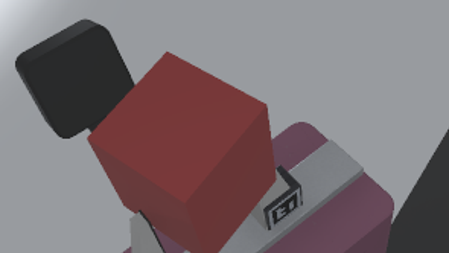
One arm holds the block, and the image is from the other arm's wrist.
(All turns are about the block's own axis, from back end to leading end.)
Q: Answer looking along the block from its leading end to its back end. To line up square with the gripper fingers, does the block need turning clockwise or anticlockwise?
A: Clockwise

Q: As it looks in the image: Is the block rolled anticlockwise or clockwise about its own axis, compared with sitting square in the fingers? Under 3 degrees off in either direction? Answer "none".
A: Anticlockwise

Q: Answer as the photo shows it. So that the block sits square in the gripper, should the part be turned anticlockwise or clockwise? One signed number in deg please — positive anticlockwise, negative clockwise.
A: -14
